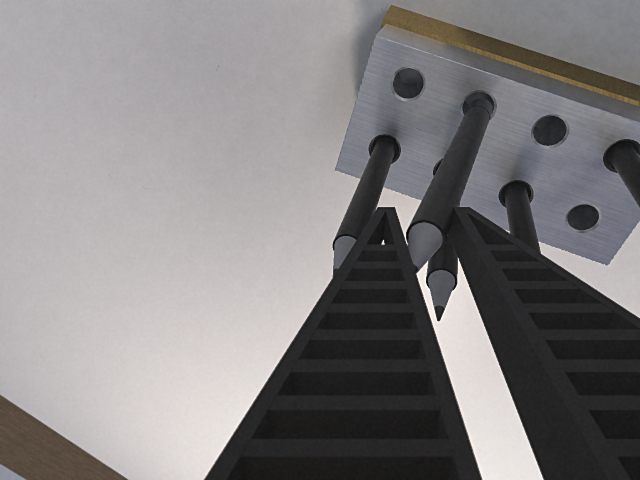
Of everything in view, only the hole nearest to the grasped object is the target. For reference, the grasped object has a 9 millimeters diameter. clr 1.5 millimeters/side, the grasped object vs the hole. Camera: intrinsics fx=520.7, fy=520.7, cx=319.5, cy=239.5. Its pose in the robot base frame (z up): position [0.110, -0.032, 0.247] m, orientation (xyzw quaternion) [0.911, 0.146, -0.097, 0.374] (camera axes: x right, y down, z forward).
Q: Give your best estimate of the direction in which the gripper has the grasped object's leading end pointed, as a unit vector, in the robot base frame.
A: [0.13, -0.17, -0.98]
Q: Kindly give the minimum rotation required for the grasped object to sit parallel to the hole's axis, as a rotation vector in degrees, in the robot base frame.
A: [-2, 7, -2]
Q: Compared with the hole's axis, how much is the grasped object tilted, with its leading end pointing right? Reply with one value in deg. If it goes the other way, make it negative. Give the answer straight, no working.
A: +8
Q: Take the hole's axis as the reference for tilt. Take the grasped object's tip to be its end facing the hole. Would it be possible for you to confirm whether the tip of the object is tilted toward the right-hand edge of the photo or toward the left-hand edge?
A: It is tilted toward the right-hand edge.
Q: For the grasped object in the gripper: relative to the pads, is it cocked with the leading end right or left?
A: Right
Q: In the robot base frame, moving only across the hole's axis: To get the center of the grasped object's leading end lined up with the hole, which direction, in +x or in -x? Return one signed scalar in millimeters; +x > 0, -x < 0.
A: -0.8
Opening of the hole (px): (478, 107)
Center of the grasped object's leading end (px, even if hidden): (480, 109)
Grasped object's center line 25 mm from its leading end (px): (472, 128)
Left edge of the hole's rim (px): (462, 109)
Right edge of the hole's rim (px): (494, 105)
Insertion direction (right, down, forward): [0.24, -0.49, 0.84]
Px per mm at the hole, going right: 2.7
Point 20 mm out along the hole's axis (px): (479, 123)
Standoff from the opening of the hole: 2.7 mm
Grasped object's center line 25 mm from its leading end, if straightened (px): (482, 129)
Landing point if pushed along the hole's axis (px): (480, 107)
